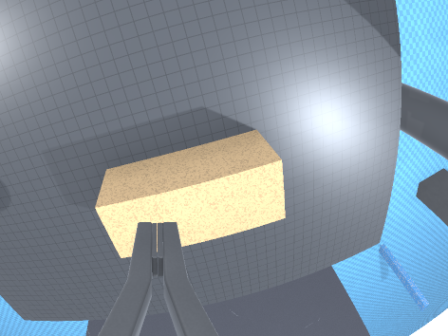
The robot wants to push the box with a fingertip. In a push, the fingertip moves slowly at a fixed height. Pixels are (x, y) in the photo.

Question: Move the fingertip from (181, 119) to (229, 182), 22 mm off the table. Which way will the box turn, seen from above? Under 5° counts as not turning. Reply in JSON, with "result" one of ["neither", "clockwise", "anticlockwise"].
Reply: {"result": "clockwise"}
